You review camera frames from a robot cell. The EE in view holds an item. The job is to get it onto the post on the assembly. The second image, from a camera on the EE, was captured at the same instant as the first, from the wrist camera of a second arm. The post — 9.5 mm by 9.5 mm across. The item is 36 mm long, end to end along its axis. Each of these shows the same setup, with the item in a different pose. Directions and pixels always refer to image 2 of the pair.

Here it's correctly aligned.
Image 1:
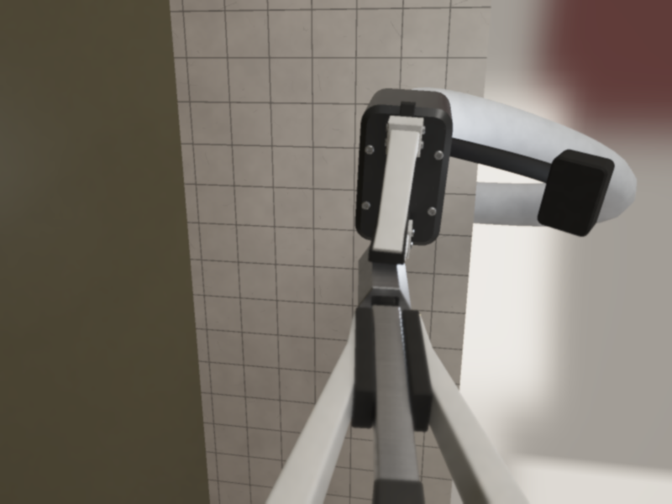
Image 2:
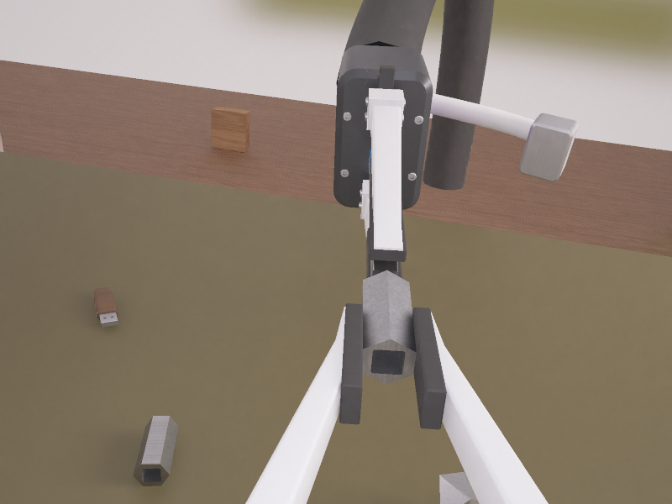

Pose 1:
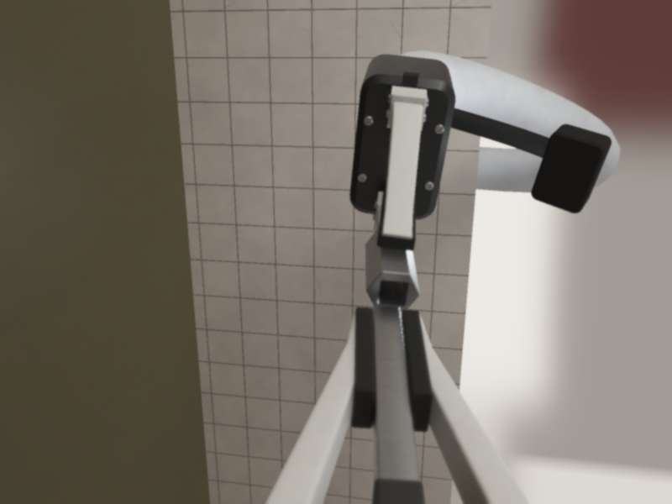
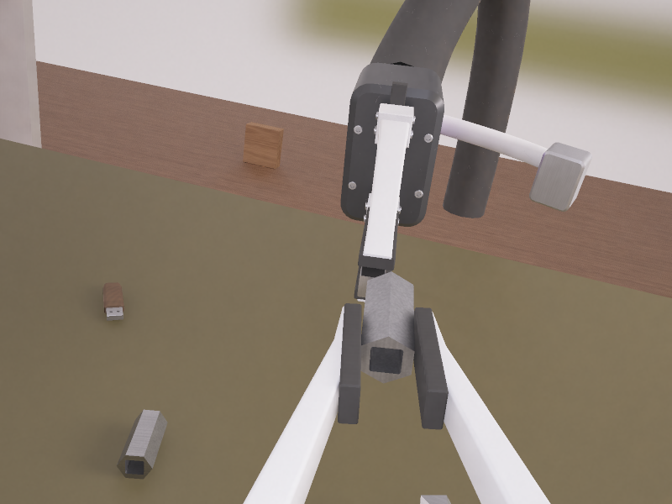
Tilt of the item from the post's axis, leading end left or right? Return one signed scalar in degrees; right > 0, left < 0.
-1
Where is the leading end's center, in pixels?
(389, 293)
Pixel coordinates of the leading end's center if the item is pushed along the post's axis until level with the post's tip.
(389, 284)
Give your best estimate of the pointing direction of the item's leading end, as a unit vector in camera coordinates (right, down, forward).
[0.11, -0.51, 0.86]

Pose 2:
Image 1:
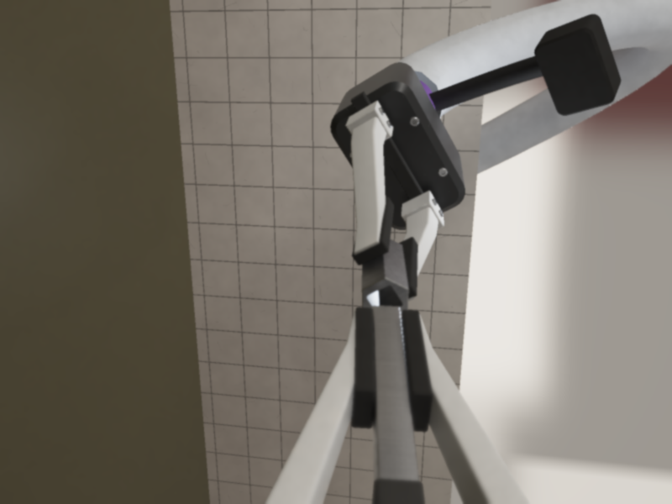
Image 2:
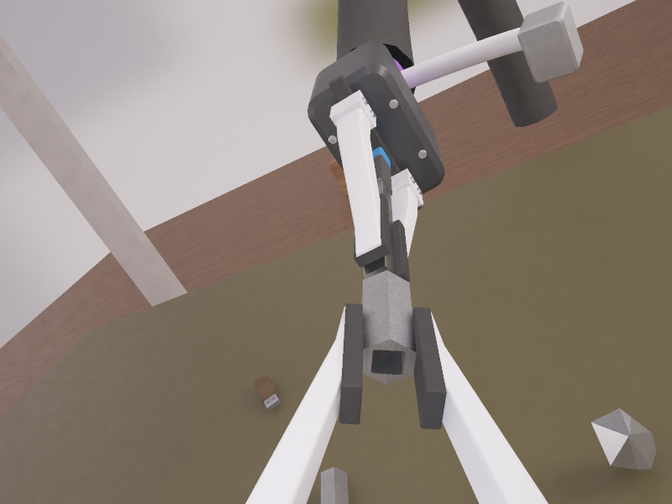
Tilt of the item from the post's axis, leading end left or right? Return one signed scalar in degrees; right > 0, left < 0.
0
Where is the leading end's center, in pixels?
(385, 291)
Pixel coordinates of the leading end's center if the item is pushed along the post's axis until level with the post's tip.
(384, 277)
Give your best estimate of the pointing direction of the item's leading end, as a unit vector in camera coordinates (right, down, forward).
[0.05, -0.54, 0.84]

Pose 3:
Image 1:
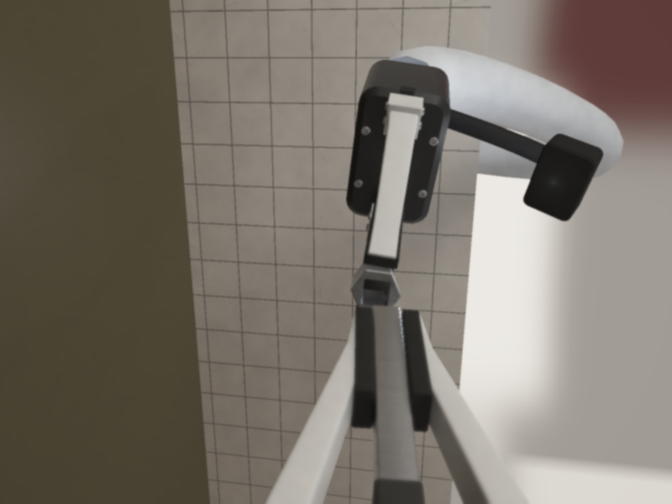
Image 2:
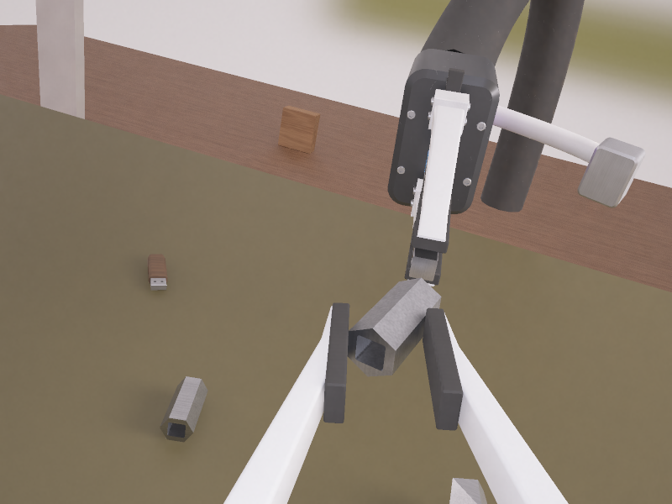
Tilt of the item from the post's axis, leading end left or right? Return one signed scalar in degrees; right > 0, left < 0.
20
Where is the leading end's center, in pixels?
(418, 299)
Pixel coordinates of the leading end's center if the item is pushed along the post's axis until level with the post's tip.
(421, 274)
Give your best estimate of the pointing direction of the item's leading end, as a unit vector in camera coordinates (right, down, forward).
[0.52, -0.39, 0.76]
